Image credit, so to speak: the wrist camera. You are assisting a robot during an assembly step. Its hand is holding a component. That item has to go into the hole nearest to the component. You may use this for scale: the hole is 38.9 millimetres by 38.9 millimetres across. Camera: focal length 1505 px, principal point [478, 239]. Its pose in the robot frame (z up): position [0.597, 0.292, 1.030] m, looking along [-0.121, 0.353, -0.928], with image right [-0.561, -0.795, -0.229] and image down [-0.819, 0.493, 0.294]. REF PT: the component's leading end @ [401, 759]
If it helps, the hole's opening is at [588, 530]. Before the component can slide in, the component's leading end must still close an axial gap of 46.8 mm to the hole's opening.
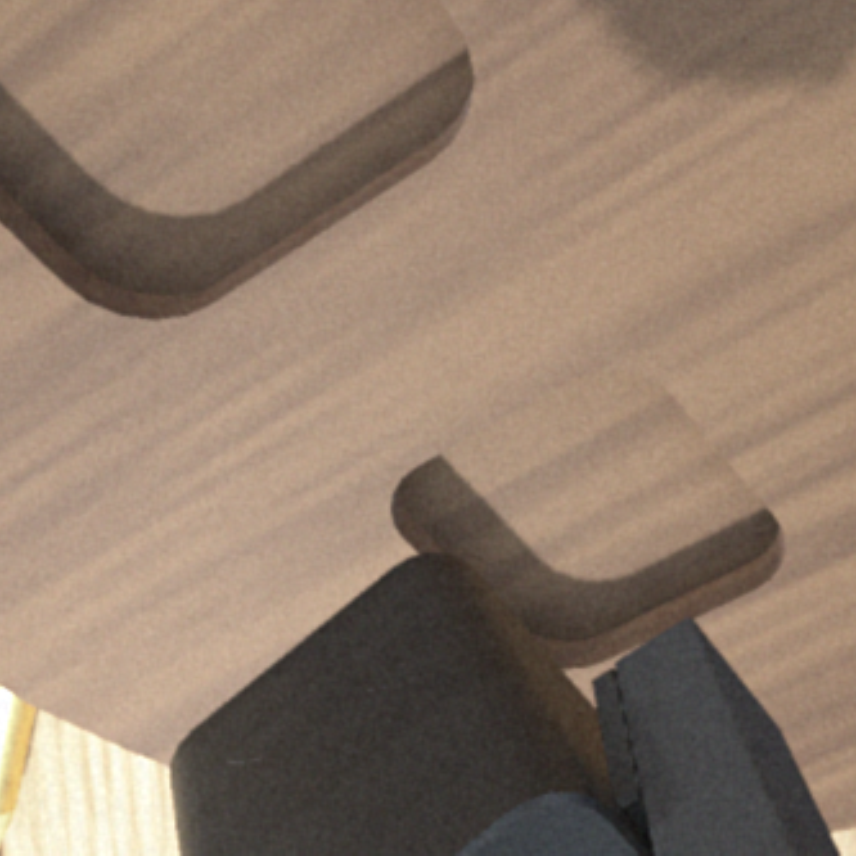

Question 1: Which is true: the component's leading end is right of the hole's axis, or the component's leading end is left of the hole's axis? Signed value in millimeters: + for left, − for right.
+17.8

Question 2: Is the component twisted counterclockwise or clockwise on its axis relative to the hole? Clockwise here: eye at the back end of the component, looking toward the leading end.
clockwise

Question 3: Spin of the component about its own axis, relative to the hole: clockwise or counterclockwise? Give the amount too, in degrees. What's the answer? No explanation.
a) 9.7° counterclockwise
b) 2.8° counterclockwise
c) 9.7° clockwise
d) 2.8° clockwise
d

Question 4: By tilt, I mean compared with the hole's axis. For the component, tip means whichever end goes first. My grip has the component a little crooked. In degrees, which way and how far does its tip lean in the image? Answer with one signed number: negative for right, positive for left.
18.0°

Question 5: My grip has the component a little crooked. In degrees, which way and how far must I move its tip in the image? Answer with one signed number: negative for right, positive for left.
-18.0°

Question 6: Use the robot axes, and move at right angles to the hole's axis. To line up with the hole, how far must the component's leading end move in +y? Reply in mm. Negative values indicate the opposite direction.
-5.1

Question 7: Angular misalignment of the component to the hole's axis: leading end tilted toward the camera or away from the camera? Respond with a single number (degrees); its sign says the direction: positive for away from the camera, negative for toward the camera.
+16.2

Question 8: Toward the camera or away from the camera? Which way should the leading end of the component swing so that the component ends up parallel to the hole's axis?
toward

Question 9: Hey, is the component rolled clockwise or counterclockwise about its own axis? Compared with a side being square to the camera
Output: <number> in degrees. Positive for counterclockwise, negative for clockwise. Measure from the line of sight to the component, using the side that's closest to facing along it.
+19.5

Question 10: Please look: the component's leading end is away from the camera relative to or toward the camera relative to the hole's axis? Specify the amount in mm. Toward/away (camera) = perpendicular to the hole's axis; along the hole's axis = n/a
toward, 13.9 mm

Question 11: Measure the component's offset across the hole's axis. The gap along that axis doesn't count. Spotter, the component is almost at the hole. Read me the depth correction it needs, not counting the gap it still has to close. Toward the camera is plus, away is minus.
-13.9 mm

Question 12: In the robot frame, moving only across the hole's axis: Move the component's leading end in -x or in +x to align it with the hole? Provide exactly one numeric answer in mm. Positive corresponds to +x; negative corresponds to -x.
-21.1

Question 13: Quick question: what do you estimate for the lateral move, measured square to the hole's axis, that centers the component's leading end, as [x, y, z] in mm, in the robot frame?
[-21.1, -5.1, -6.4]

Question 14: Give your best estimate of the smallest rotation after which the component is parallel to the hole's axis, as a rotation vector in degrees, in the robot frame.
[-23, -1, -7]
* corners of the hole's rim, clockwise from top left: [361, 497], [631, 345], [813, 562], [551, 687]
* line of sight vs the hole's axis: 42.2°
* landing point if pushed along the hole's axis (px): [442, 430]
